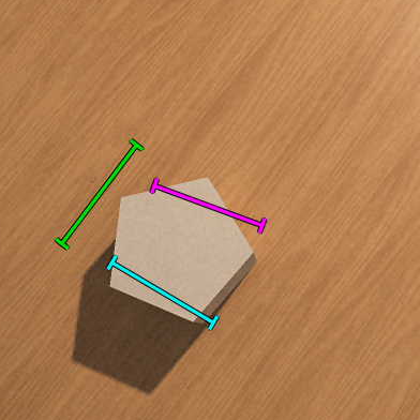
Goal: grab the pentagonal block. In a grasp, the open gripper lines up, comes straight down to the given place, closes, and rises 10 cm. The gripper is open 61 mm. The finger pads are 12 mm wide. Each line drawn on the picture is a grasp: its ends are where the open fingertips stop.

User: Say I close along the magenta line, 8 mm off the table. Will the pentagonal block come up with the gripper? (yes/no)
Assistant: no
